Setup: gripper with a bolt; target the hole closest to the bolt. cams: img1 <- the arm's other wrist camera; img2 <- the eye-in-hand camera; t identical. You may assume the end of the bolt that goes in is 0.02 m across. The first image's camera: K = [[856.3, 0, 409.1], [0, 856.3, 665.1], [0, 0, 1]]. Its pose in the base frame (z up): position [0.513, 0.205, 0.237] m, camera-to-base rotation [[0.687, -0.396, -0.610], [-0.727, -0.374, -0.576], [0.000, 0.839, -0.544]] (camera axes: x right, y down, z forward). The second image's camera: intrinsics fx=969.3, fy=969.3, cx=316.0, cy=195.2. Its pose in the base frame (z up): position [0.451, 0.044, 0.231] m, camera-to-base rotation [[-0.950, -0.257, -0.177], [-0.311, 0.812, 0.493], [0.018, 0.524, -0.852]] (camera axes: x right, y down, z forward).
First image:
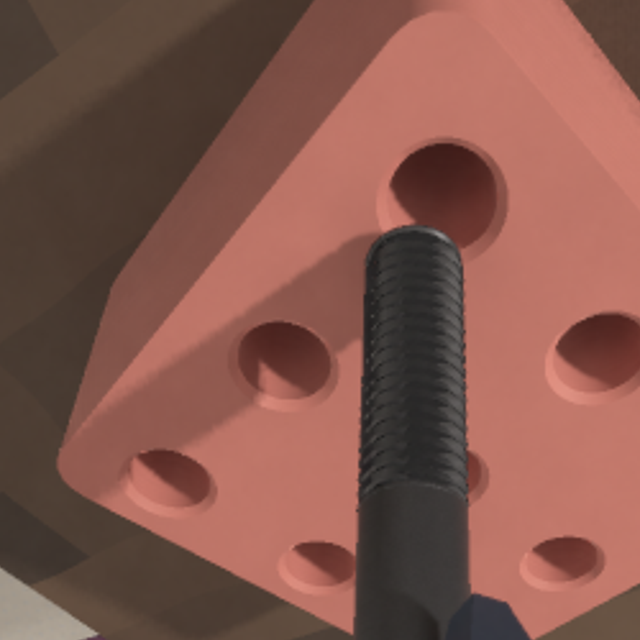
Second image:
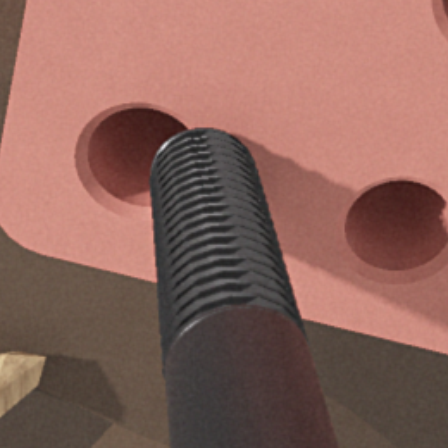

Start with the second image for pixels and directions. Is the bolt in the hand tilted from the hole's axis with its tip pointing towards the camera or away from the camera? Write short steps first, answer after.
Tip at [202, 173]
50 mm back along its center line: [231, 328]
If it were straight, that would be at [173, 352]
The difference has a component of 30.8 px towards the camera
At about 5.52 px/mm, that's 30.8 / 5.52 = 5.6 mm
Its tail end leans asin(5.6 / 50) = 6° that way, so its tip points away from the camera
Answer: Away

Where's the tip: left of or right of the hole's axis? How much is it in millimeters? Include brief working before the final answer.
Tip at [202, 173], hole at [143, 163]
Gap along the axis ≈ 2.8 mm
Pushed straight in, it lands at [203, 166]
Its miss has a component of 59.7 px right
Scale that way ≈ 5.4 px/mm
Offset = 59.7 / 5.4 = 11.1 mm
Answer: Right, 11.1 mm

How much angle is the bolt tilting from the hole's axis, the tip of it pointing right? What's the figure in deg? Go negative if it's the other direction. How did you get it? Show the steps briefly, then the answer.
Tip at [202, 173]
50 mm back along its center line: [231, 328]
If it were straight, that would be at [173, 352]
The difference has a component of 50.3 px right
At about 7.13 px/mm, that's 50.3 / 7.13 = 7.1 mm
Its tail end leans asin(7.1 / 50) = 8° that way, so its tip points left
Answer: -8
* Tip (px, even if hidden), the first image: [414, 263]
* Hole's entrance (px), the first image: [442, 206]
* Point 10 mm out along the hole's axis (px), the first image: [443, 236]
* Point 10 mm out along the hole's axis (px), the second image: [135, 191]
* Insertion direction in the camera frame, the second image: [-0.02, -0.52, 0.85]
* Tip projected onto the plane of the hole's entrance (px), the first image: [414, 255]
